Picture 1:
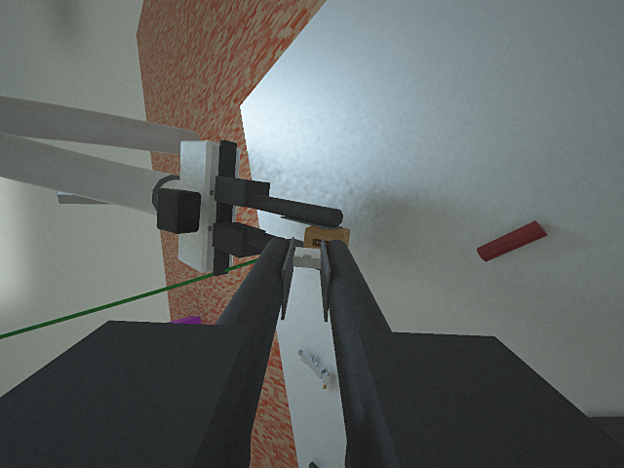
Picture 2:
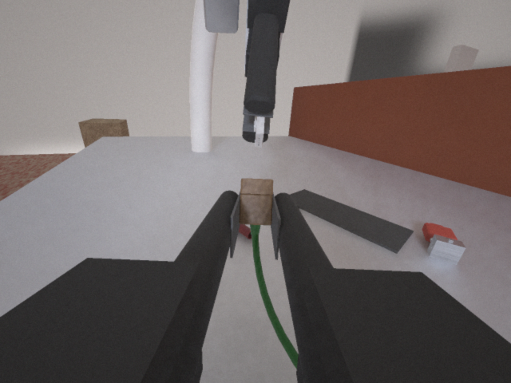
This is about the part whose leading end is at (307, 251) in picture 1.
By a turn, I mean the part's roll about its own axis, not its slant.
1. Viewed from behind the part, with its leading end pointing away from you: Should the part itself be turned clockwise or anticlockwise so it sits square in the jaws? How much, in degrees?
2° anticlockwise
